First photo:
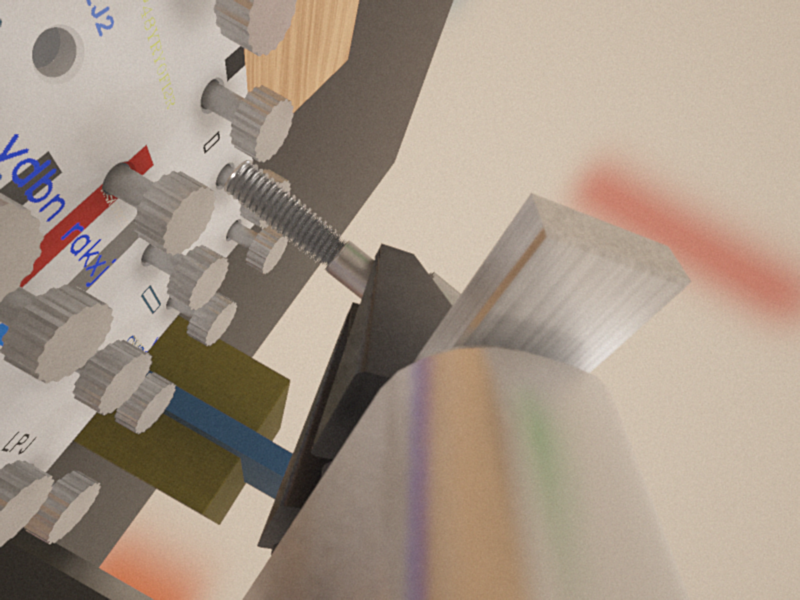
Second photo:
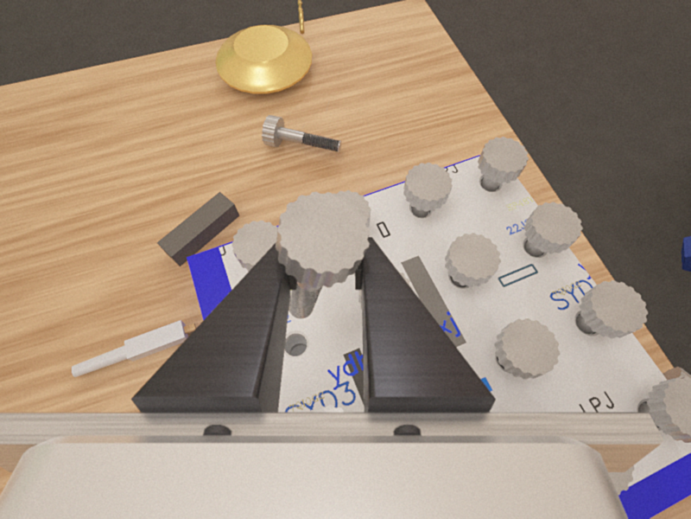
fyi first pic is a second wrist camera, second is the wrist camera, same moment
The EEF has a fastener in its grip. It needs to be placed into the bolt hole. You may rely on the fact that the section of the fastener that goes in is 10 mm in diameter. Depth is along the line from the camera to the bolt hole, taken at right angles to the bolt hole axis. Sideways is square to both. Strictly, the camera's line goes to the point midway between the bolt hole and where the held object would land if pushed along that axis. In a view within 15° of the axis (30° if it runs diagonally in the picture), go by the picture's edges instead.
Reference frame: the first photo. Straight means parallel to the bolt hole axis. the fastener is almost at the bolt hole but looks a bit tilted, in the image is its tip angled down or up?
its tip is angled up.
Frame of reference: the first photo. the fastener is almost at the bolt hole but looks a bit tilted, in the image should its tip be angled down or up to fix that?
its tip should be angled down.
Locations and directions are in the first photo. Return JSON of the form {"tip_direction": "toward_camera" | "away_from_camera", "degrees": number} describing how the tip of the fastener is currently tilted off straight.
{"tip_direction": "toward_camera", "degrees": 7}
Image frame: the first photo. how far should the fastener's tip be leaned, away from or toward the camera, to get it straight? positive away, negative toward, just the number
+7°
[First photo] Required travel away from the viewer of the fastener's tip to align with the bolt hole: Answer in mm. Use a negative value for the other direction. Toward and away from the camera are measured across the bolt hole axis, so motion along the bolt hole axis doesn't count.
-6.9
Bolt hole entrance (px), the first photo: [59, 55]
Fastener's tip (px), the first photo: [236, 175]
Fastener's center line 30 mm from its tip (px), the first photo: [336, 255]
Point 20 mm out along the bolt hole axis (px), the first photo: [137, 100]
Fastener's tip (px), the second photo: [300, 307]
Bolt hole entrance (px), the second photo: [295, 344]
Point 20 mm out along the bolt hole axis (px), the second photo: [290, 332]
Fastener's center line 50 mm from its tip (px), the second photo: [318, 249]
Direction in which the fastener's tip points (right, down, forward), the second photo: [-0.20, 0.44, 0.87]
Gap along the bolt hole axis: 44.6 mm
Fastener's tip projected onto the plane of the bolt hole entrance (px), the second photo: [310, 337]
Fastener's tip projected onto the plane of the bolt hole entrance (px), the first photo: [74, 82]
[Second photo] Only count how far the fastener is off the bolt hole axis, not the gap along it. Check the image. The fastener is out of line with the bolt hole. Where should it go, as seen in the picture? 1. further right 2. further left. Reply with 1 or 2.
2
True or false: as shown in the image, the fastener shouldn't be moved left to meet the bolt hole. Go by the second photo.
False
